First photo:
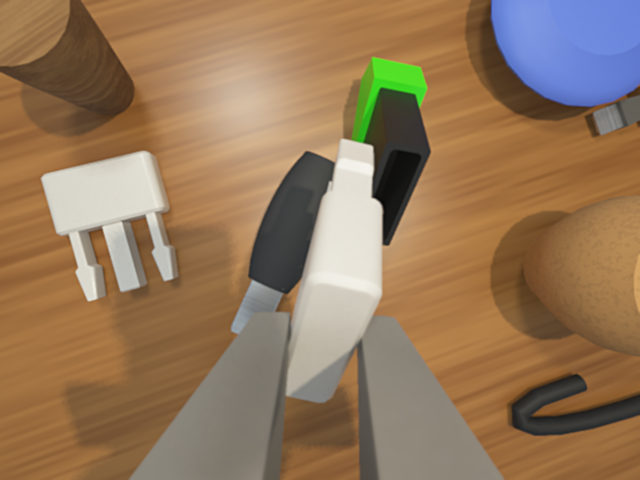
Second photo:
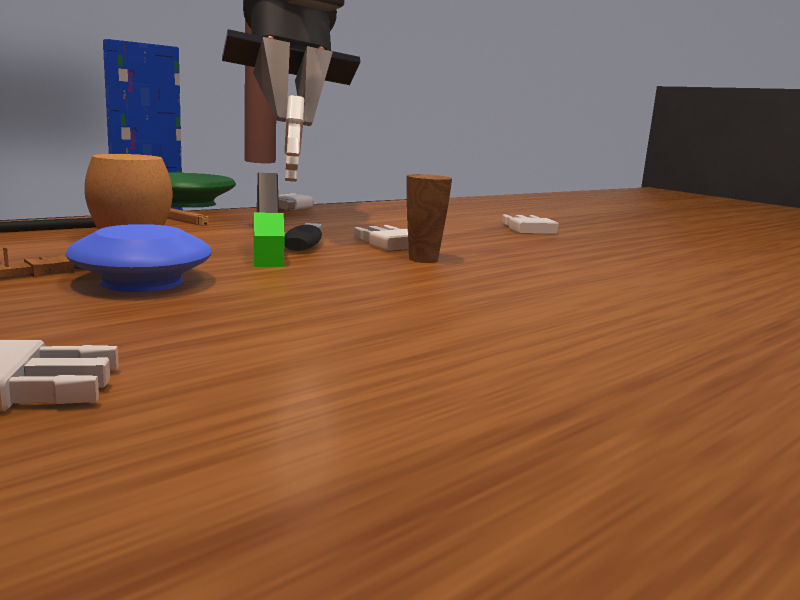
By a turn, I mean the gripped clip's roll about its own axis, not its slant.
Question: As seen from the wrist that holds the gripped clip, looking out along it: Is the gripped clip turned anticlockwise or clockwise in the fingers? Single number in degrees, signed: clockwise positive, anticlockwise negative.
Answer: 10
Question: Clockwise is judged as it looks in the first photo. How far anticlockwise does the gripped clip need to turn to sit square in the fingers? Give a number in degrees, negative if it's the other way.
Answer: 10
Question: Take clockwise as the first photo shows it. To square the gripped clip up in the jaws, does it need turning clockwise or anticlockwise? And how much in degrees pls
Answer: anticlockwise, 10 deg
